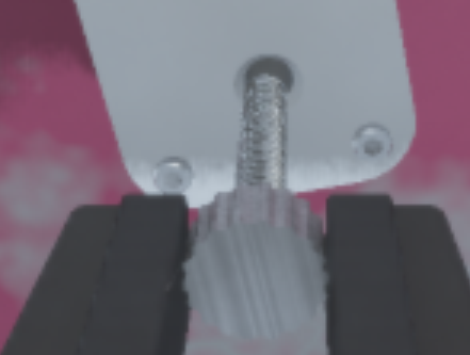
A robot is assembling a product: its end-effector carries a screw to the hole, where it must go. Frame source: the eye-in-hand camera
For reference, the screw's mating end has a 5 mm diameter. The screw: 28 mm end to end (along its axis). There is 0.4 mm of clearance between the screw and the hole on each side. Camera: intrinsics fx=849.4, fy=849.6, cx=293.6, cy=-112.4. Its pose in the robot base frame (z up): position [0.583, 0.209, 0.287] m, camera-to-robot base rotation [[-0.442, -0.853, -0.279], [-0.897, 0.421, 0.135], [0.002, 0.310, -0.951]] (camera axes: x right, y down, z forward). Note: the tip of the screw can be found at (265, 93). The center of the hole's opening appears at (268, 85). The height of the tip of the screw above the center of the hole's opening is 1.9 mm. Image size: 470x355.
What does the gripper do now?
It's lined up and straight, so push it straight in.

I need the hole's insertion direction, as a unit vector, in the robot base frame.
[0.00, 0.00, -1.00]

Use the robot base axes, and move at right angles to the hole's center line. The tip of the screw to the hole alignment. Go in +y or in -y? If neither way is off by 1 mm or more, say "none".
none

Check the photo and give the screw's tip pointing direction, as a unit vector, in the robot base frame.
[0.00, 0.00, -1.00]

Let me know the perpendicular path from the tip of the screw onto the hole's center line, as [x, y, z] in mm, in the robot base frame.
[-0.2, -0.3, 0.0]

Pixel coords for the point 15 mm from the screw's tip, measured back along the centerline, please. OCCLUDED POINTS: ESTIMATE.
(260, 177)

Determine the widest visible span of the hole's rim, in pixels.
50

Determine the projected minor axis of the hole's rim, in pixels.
44

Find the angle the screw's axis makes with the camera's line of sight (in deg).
32

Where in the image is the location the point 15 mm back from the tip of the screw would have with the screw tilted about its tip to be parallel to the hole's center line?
(260, 177)

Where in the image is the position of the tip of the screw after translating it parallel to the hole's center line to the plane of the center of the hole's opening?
(265, 84)

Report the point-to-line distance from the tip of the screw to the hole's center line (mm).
0
